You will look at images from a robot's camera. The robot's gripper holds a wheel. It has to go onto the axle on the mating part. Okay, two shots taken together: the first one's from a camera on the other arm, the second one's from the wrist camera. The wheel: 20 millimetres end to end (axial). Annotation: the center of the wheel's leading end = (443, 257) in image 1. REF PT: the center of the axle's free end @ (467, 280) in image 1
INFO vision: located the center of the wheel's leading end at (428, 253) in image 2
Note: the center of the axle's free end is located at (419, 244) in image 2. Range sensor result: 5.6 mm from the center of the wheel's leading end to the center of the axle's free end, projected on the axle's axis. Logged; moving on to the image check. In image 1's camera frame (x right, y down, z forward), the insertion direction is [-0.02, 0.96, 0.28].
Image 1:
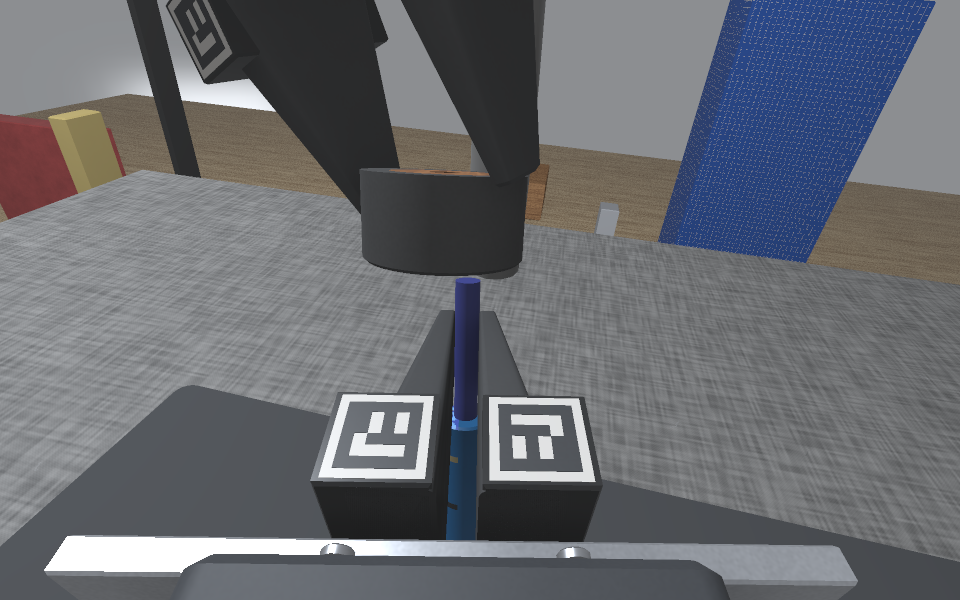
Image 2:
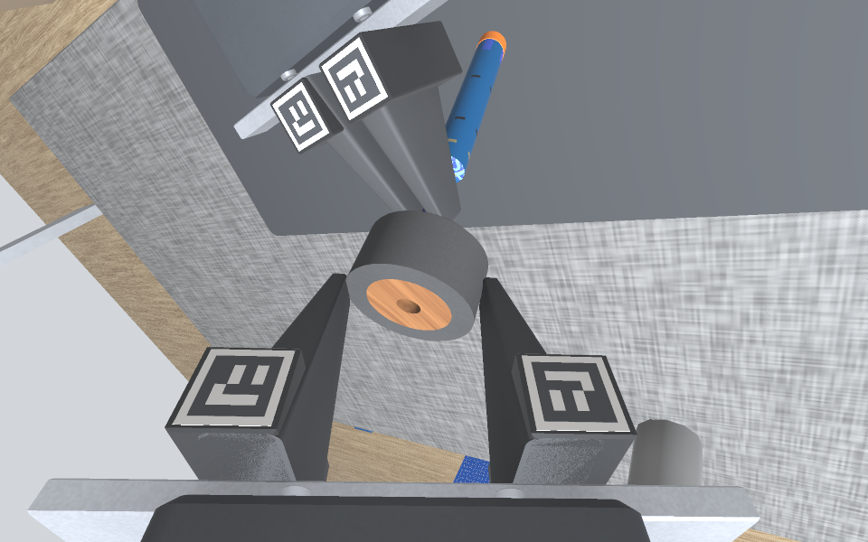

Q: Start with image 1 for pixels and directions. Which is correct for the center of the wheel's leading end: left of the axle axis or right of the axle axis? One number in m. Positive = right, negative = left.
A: -0.0060

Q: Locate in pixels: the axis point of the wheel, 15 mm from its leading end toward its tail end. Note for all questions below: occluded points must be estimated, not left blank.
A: (444, 194)

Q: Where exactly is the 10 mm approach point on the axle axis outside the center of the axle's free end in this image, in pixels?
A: (468, 239)

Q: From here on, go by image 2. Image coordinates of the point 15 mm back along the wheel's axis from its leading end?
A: (413, 292)

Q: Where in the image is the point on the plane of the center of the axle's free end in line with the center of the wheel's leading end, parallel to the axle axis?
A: (433, 239)

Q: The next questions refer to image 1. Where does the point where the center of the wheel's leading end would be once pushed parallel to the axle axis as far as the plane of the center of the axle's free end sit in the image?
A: (443, 280)
